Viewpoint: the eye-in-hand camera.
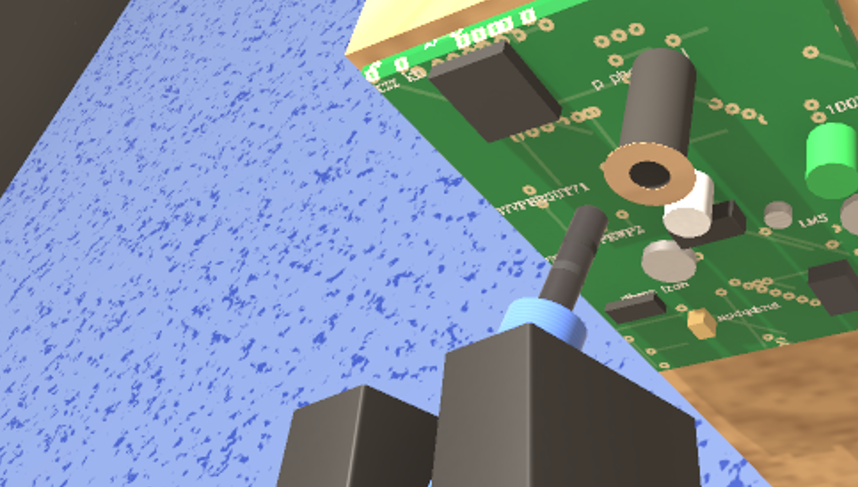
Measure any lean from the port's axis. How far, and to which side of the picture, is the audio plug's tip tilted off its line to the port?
10° to the right
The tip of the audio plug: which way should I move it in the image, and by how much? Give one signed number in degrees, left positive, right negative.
10°
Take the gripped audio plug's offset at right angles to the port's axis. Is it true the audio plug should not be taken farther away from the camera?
Yes
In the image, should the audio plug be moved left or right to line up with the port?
Right
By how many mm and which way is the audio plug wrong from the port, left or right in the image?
5.0 mm left
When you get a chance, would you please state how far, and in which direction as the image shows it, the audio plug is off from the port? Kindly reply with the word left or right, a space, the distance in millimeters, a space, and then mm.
left 5.0 mm
